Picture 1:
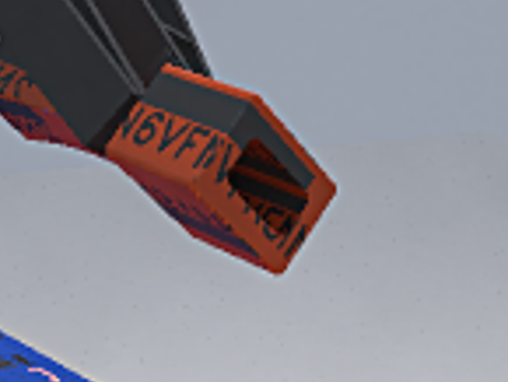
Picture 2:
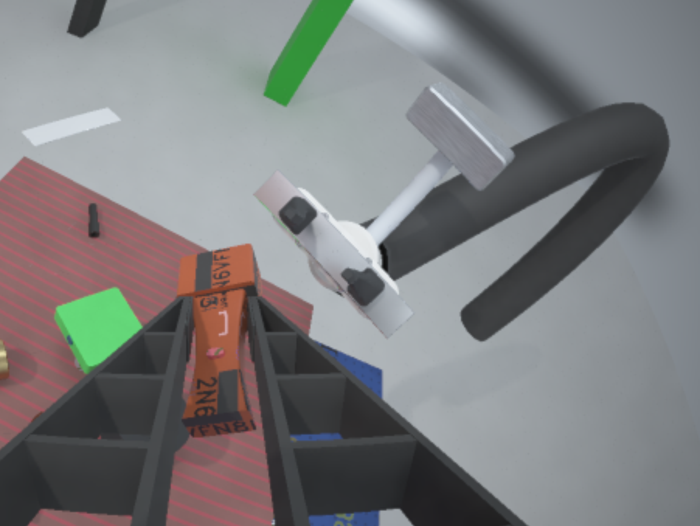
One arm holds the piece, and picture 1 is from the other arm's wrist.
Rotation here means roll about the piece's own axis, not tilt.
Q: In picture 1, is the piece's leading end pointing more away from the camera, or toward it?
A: toward
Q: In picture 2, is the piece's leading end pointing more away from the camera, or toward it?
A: away
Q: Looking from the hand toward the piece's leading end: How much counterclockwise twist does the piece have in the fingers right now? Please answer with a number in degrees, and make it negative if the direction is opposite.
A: 15
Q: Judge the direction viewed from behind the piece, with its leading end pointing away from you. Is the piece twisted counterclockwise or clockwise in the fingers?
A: counterclockwise
